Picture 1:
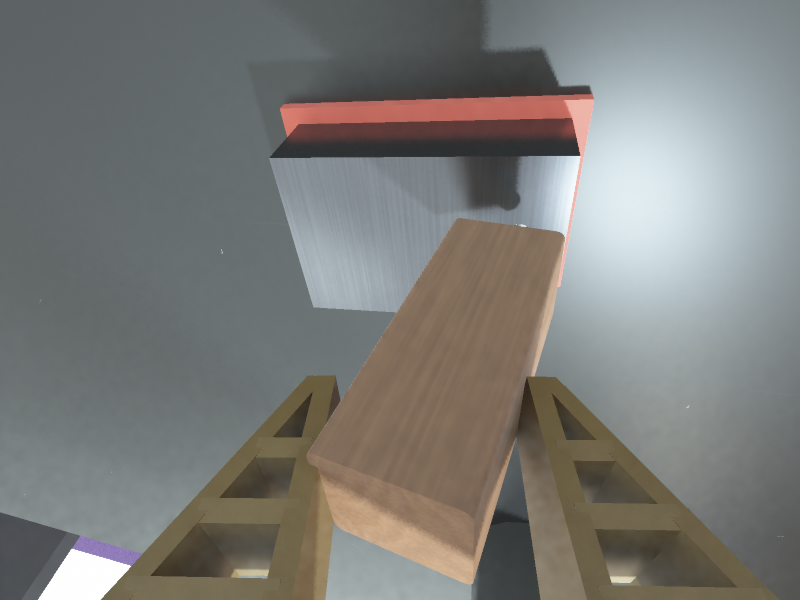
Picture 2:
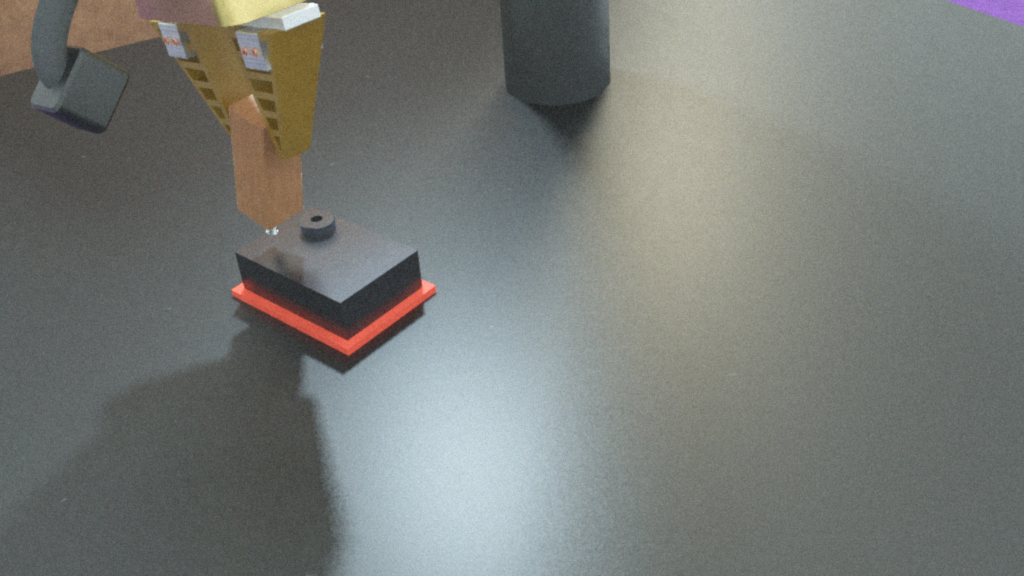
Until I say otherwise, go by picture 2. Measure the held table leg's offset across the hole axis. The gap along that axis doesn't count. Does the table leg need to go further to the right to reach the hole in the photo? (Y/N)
Y

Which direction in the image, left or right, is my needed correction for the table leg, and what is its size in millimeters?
Right, 24.5 mm

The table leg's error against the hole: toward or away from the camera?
Toward

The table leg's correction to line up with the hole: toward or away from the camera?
Away

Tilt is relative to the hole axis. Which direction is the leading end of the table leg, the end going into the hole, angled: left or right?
left

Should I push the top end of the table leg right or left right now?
Left

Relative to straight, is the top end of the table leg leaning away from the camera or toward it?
It leans 11 degrees toward the camera.
